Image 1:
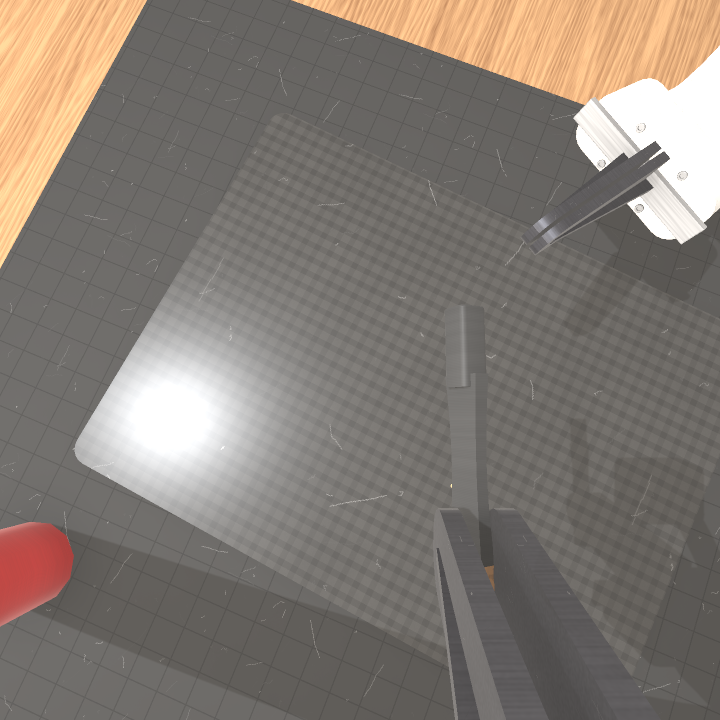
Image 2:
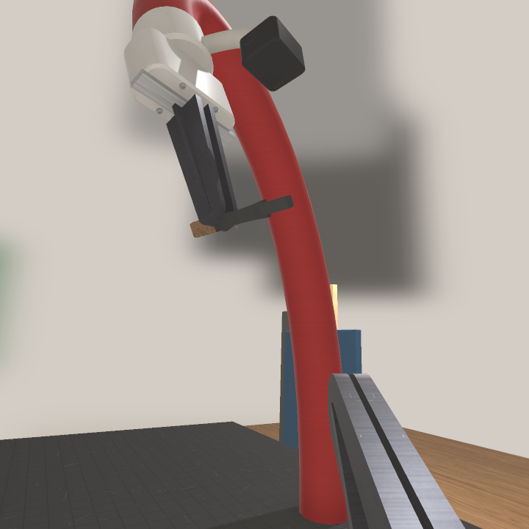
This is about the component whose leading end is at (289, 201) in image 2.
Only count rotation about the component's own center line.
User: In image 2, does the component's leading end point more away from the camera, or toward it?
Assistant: toward
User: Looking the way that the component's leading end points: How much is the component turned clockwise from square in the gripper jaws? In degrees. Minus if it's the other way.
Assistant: +28
